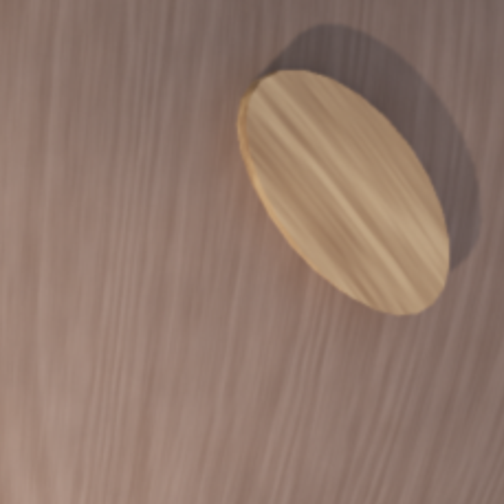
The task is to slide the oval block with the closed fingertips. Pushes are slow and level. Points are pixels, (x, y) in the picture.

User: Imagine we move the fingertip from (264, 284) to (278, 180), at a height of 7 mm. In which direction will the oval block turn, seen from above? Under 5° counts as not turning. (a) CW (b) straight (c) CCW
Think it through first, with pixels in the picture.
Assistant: In the picture, it goes mostly up.
The center of mass is at (350, 195).
The push's line passes left of the center of mass.
Pushing up, left of the center of mass, turns it clockwise.
Answer: a
